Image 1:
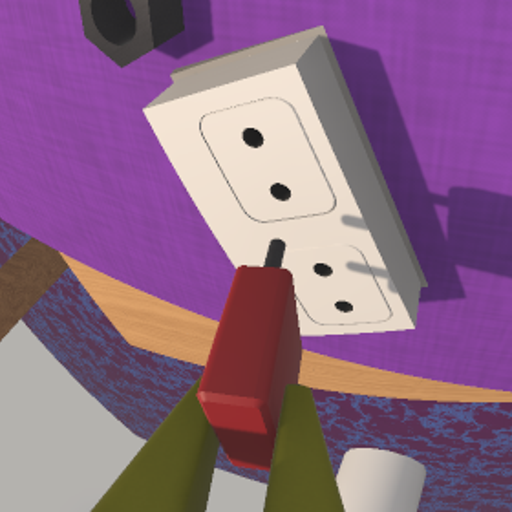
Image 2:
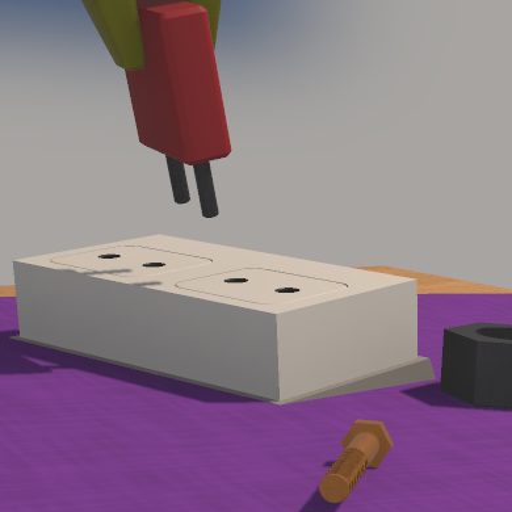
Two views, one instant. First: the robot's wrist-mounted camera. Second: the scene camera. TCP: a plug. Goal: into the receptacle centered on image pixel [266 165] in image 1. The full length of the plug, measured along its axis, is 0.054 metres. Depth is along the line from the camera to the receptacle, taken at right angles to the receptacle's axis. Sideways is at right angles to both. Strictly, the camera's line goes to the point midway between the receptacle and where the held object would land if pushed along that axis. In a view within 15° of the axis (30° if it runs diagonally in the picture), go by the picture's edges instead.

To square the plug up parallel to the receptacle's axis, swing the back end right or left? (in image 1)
left
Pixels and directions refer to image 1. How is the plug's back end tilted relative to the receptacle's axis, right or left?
right
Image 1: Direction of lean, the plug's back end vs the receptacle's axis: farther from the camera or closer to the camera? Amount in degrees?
7 degrees closer
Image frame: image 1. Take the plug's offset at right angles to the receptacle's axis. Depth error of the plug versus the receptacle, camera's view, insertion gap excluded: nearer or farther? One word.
farther
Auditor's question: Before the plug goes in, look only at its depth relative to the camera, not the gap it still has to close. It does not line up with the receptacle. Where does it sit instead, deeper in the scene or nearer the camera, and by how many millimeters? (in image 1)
Deeper in the scene, 16.7 mm
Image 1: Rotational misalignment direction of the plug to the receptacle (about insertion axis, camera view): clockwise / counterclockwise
clockwise
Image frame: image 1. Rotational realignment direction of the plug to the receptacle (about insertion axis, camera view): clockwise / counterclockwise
counterclockwise
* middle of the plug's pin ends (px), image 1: (281, 268)
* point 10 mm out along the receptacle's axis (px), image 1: (254, 186)
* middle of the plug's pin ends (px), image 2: (196, 208)
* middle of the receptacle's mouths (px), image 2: (261, 285)
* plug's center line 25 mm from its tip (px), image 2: (179, 116)
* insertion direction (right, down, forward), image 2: [-0.01, 0.95, 0.33]
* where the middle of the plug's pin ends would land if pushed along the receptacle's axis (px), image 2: (200, 273)
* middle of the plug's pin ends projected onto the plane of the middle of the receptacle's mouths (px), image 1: (299, 228)
